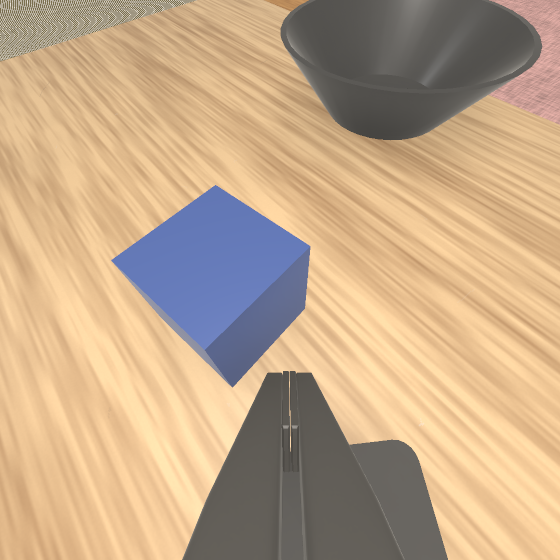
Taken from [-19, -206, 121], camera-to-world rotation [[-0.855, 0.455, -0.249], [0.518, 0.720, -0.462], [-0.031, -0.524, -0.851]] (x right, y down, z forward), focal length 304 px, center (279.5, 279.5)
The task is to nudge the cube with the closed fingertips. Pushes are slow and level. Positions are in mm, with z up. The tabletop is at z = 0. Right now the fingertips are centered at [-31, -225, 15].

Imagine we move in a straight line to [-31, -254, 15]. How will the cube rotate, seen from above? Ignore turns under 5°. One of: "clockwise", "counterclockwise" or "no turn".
no turn

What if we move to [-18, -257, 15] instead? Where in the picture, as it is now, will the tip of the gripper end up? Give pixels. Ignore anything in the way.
[213, 330]
